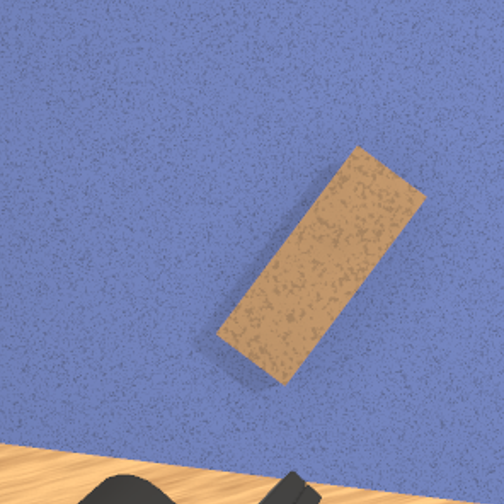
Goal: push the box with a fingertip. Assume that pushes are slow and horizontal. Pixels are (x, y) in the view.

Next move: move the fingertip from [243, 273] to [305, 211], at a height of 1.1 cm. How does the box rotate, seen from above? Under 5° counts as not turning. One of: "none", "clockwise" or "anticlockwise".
none
